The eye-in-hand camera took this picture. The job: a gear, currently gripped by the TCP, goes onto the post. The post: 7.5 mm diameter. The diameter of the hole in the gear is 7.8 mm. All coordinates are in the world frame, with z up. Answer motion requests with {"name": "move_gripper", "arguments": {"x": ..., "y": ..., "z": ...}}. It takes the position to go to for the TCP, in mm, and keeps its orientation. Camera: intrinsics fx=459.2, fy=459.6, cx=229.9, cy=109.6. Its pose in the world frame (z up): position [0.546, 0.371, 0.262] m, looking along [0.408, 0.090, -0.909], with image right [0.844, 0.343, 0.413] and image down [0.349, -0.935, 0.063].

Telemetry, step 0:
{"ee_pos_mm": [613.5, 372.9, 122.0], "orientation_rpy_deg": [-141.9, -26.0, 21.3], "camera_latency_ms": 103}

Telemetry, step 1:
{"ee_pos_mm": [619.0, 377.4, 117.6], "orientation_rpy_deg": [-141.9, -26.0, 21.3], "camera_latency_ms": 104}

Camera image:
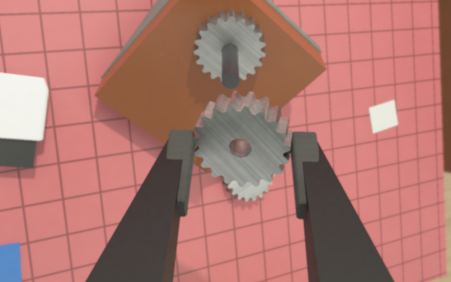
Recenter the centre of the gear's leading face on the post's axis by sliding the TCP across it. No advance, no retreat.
{"name": "move_gripper", "arguments": {"x": 613.9, "y": 377.3, "z": 116.6}}
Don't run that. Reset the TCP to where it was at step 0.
{"name": "move_gripper", "arguments": {"x": 613.5, "y": 372.9, "z": 122.0}}
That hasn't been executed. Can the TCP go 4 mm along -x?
{"name": "move_gripper", "arguments": {"x": 615.0, "y": 377.4, "z": 117.6}}
